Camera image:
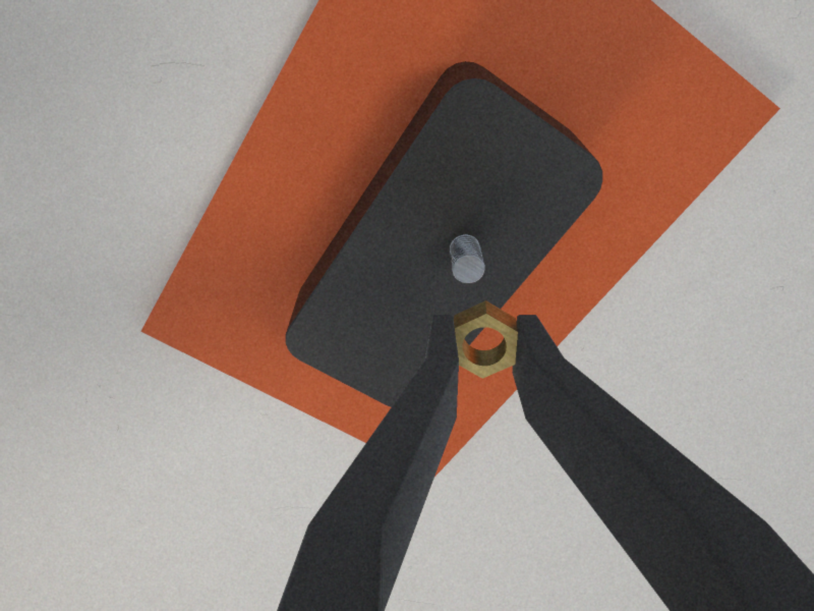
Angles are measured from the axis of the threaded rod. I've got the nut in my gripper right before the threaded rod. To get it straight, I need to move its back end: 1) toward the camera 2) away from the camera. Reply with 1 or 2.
2
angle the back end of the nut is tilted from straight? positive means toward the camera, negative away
+7°
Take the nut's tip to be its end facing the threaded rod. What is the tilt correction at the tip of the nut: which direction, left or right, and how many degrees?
Left, 4°
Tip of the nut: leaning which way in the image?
Right
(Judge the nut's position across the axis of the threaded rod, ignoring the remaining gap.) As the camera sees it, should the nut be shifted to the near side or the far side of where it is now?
the near side
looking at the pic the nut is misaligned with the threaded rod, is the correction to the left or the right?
to the left
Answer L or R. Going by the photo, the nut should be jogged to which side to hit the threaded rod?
L
